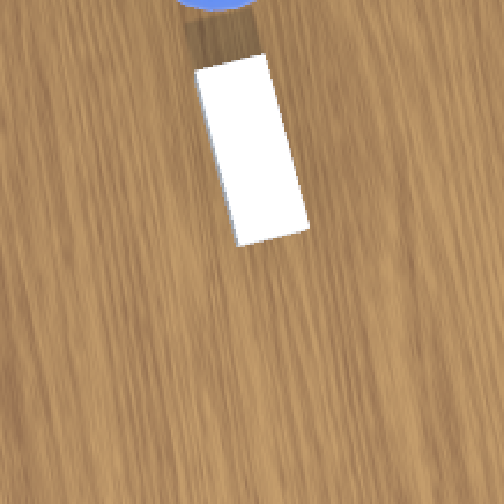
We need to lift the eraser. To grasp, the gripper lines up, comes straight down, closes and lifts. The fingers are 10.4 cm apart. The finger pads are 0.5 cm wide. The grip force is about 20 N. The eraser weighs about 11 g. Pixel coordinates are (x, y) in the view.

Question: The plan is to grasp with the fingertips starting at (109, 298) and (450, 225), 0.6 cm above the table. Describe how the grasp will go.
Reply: The fingers miss it, and close on air.
